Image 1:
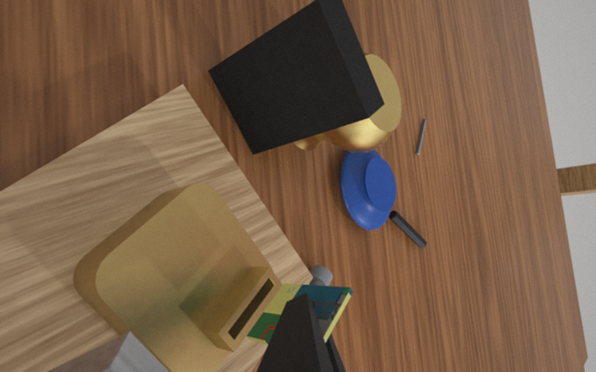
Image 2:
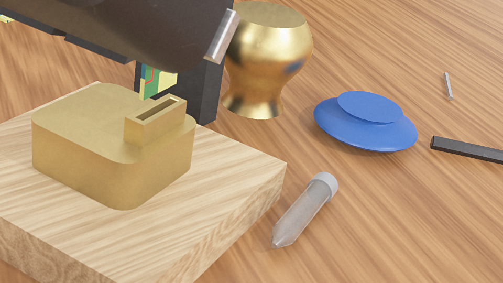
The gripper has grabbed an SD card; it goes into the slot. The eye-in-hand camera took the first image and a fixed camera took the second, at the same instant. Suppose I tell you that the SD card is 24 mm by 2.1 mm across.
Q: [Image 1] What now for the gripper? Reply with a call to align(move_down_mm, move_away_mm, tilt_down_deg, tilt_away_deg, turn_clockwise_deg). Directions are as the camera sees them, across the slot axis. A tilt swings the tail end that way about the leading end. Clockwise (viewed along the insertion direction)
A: align(-0.3, 0.2, 0, 0, 0)
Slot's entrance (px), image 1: x=253, y=307
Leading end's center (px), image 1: x=267, y=310
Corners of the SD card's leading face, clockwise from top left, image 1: x=283, y=283, x=286, y=287, x=249, y=340, x=245, y=336
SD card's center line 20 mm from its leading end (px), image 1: x=307, y=315
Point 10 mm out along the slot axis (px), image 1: x=270, y=309
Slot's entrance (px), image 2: x=157, y=108
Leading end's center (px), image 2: x=158, y=91
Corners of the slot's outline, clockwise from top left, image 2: x=134, y=116, x=170, y=97, x=178, y=100, x=142, y=120
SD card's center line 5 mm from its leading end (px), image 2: x=159, y=81
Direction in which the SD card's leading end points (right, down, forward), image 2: [-0.16, 0.85, 0.50]
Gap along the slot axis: 0.86 cm
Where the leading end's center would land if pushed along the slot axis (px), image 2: x=156, y=108
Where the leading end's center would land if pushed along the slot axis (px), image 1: x=252, y=308
